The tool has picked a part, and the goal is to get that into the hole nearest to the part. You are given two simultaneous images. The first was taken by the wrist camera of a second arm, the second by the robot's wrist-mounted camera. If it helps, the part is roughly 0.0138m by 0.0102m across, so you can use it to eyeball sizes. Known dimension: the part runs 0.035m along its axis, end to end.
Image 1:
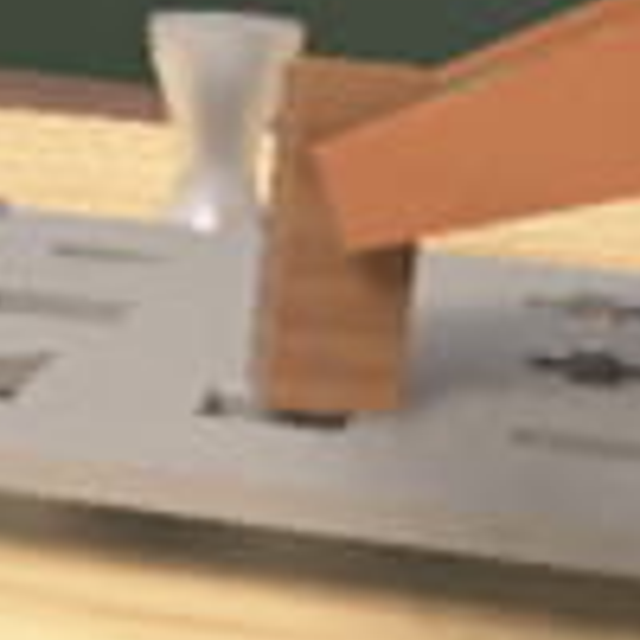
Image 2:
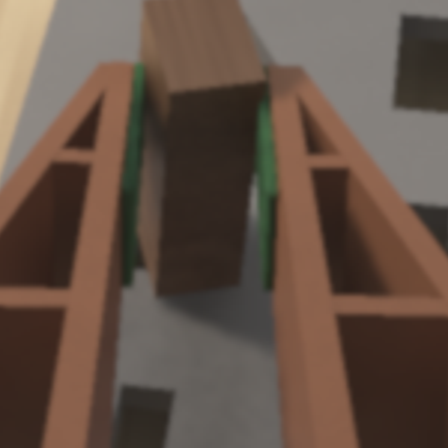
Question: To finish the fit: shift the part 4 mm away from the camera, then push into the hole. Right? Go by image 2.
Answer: Not yet. Tilt the part's rear end 4.4° left and 2.7° away from the camera, pivoting on its tip. Turn it 21.3° clockwise, as seen from its rear end. Then make that move, and guide it straight in.
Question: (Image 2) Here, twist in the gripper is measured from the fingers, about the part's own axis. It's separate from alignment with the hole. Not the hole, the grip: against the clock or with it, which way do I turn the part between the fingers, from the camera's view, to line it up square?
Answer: with
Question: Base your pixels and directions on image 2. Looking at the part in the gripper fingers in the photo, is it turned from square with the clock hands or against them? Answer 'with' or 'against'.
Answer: against
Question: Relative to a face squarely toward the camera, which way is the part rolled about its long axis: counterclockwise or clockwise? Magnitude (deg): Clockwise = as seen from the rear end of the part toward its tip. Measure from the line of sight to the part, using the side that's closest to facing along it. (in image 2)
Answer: counterclockwise, 16.6°
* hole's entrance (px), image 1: (278, 406)
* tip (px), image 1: (319, 400)
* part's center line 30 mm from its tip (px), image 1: (355, 116)
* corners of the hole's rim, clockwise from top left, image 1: (220, 384), (353, 400), (340, 430), (201, 413)
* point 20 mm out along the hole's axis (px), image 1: (293, 220)
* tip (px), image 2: (184, 245)
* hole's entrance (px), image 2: (181, 223)
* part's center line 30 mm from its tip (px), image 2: (200, 72)
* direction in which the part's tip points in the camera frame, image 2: [-0.04, 0.70, 0.71]
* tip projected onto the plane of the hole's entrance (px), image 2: (184, 250)
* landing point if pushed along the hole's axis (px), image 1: (318, 409)
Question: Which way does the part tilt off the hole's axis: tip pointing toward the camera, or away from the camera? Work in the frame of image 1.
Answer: toward
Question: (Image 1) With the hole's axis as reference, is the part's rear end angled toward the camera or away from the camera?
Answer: away
